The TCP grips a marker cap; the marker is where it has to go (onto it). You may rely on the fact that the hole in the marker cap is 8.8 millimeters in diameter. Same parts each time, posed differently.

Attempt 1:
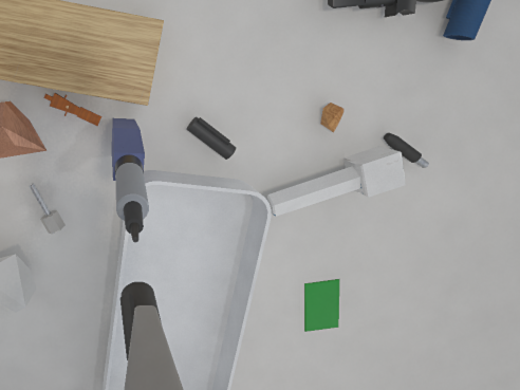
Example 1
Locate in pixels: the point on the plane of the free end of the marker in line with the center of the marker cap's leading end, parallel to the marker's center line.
[134, 256]

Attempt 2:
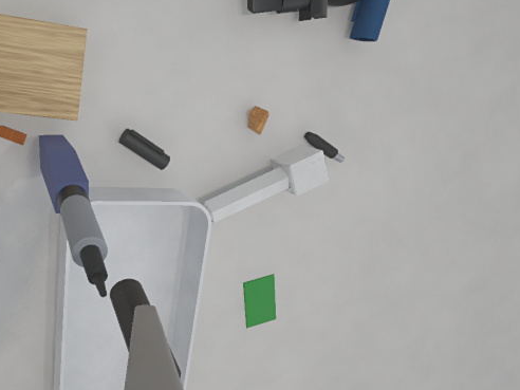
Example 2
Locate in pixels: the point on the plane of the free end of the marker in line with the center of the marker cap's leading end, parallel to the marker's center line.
[125, 290]

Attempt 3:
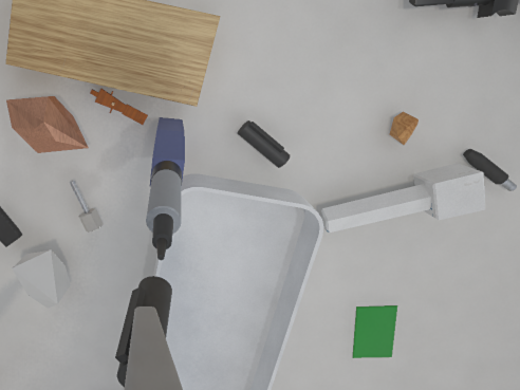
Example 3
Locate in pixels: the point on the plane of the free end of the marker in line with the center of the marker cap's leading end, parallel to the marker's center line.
[156, 268]
